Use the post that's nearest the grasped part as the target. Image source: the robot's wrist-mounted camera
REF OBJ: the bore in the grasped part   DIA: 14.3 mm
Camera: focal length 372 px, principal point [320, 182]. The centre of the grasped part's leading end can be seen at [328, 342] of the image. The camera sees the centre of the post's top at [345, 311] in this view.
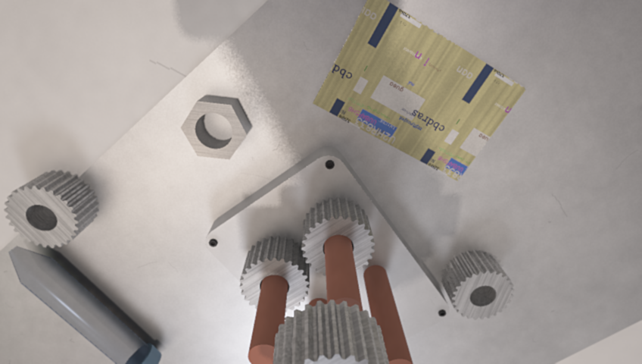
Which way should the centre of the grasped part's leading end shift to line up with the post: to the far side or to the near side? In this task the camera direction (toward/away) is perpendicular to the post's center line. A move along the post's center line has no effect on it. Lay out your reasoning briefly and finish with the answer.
Leading end at [328, 342], post at [345, 311]
Gap along the axis ≈ 17.2 mm
Pushed straight on, it lands at [326, 303]
Its miss has a component of 9.6 px to the near side
Scale that way ≈ 2.18 px/mm
Offset = 9.6 / 2.18 = 4.4 mm
So: far side
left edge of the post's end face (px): [327, 313]
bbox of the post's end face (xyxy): [327, 297, 362, 325]
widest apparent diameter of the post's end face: 35 px
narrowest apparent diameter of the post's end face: 27 px
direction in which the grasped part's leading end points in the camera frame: [-0.04, -0.40, 0.91]
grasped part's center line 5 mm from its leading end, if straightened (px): [329, 355]
